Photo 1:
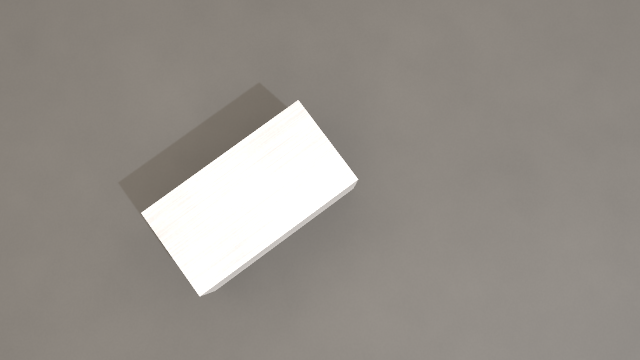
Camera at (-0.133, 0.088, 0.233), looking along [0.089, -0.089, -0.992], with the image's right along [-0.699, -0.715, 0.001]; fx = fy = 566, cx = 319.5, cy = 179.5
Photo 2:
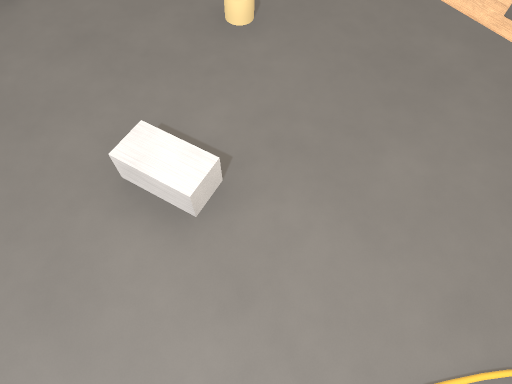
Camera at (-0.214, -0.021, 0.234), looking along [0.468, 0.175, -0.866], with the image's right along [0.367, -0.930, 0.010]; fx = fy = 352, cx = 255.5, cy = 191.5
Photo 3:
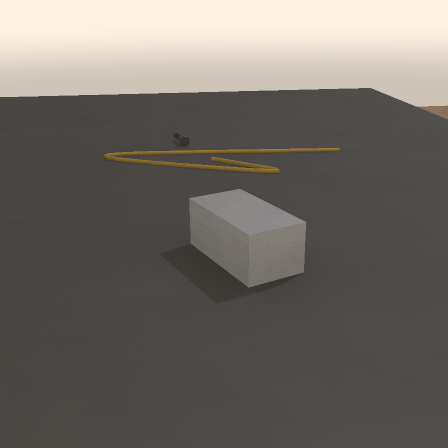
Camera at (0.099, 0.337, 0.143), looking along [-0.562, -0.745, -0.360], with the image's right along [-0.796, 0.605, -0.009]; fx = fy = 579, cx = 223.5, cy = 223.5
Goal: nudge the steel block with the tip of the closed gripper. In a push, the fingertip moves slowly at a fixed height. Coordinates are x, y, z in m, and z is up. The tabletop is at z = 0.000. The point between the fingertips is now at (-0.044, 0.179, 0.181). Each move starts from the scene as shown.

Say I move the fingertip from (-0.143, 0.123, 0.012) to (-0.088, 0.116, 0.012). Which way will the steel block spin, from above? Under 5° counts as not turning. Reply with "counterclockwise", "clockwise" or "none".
clockwise

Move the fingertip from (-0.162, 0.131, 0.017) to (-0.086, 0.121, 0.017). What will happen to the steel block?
It slides, and turns clockwise by about 45° (seen from above).

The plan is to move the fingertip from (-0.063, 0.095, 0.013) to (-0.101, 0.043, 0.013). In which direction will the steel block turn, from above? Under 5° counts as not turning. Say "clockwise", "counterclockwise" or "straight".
clockwise

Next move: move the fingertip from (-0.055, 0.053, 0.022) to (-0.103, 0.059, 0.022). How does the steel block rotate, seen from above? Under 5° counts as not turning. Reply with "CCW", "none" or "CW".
CW

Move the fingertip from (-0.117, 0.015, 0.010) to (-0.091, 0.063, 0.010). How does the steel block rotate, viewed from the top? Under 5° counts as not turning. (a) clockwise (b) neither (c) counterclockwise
c
